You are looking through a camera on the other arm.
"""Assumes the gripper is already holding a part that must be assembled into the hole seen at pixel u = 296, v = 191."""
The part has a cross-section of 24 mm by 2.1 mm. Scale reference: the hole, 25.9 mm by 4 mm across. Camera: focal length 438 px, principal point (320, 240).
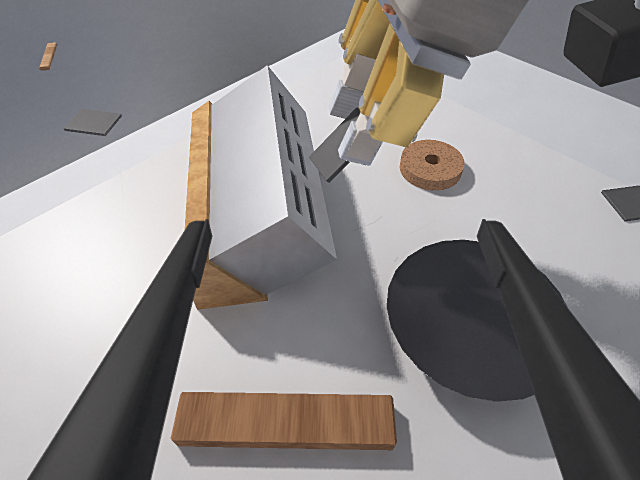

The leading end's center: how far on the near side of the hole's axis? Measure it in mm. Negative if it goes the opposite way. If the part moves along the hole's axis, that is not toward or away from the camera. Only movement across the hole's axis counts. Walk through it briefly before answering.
Leading end at (318, 169), hole at (296, 191)
Gap along the axis ≈ 12.6 mm
Pushed straight in, it lands at (295, 182)
Its miss has a component of 4.1 px to the far side
Scale that way ≈ 0.71 px/mm
Offset = 4.1 / 0.71 = 5.8 mm
Final answer: -5.8
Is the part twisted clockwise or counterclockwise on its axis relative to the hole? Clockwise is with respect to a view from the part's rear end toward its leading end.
clockwise
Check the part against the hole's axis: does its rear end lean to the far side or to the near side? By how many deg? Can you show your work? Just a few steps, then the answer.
If it were straight, the part would be seen about 75° from end-on
It's seen about 84° from end-on
Its rear end leans 84 - 75 = 9° to the far side, so its leading end points to the near side
Final answer: 9° to the far side
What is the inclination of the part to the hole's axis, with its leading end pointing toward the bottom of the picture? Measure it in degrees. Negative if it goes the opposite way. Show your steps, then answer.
Leading end at (318, 169)
10 mm back along its center line: (333, 153)
If it were straight, that would be at (336, 158)
The difference has a component of 6.0 px toward the top of the picture
At about 2.24 px/mm, that's 6.0 / 2.24 = 2.7 mm
Its rear end leans asin(2.7 / 10) = 16° that way, so its leading end points toward the bottom of the picture
Final answer: +16
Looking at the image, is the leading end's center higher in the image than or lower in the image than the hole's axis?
higher
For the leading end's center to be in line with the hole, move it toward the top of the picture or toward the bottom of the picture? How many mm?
3.7 mm down
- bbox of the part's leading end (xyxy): [308, 157, 328, 183]
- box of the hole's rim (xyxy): [290, 170, 302, 214]
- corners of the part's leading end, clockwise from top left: (308, 157), (311, 159), (328, 183), (325, 180)
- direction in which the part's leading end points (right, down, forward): [-0.70, 0.68, 0.21]
